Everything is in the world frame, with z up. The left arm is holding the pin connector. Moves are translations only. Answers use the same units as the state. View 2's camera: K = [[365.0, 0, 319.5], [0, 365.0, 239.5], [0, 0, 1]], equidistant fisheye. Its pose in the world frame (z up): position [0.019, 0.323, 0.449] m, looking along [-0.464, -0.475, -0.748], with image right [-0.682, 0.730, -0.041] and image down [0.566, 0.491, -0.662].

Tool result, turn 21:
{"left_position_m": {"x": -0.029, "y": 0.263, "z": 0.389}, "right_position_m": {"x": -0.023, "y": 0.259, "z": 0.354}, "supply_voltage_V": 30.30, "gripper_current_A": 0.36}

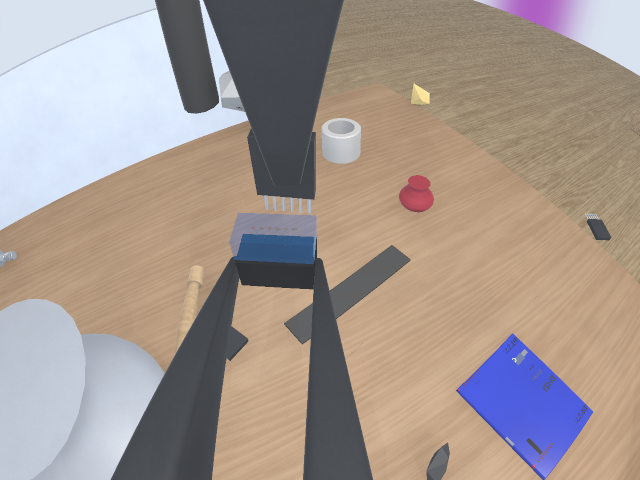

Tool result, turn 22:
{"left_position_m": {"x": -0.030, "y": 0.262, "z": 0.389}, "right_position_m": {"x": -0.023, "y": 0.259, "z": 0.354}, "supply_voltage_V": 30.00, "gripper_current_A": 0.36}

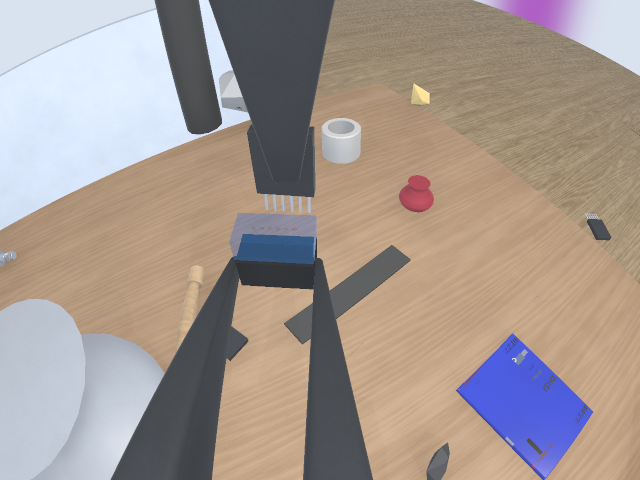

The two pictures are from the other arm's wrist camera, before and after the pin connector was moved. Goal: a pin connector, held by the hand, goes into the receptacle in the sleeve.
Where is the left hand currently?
{"x": -0.030, "y": 0.262, "z": 0.389}
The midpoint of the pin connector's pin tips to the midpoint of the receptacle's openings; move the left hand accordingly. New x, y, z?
{"x": -0.025, "y": 0.260, "z": 0.384}
